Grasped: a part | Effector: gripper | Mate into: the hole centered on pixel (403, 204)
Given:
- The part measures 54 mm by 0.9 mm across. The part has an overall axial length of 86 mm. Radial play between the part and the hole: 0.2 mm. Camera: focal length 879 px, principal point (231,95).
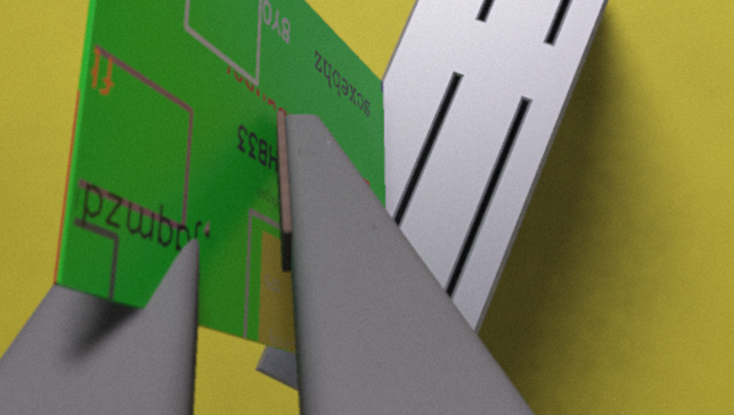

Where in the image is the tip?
(383,221)

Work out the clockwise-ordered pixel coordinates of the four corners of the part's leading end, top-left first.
(379,90), (383,90), (388,370), (383,370)

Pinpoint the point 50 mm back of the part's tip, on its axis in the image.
(254,131)

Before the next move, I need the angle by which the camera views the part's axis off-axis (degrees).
24°

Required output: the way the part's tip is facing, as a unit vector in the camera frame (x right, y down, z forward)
[0.49, 0.36, 0.80]

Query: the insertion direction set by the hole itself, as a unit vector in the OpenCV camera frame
[0.21, 0.27, 0.94]

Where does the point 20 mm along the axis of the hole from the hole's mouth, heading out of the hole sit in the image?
(401,185)

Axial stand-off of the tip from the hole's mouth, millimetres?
Unclear from nearly end-on: roughly 0 to 9 mm. A side view would help.

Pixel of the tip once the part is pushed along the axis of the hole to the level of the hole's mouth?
(385,226)

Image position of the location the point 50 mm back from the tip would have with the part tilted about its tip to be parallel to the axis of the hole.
(367,166)

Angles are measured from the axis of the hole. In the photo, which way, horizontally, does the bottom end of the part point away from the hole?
Right

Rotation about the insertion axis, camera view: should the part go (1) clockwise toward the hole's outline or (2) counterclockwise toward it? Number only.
1

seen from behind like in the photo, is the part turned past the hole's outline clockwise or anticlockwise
anticlockwise

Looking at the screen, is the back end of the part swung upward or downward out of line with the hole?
upward

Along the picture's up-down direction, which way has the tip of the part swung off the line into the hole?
Downward

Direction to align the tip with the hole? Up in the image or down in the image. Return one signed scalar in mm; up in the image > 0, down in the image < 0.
3.9
